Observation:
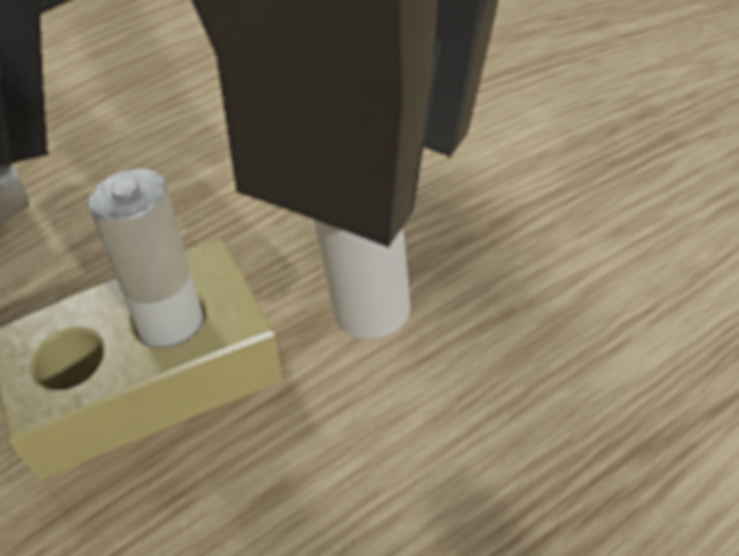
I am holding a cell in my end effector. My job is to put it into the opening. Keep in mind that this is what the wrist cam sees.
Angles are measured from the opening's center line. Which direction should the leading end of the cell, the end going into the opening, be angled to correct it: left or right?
left
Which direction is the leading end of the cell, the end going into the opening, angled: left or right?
right
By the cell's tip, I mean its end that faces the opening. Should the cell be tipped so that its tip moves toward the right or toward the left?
Its tip should move toward the left.
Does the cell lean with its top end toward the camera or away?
away
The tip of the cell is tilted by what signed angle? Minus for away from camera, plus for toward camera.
+3.6°
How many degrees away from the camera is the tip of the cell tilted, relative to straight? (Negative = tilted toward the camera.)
-3.6°
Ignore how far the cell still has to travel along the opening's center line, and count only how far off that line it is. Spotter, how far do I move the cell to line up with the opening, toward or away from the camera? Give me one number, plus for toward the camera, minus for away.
-20 mm
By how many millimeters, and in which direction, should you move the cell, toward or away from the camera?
20 mm away from the camera
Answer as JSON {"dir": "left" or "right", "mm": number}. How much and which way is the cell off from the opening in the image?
{"dir": "right", "mm": 60}
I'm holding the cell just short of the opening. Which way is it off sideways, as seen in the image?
Right.
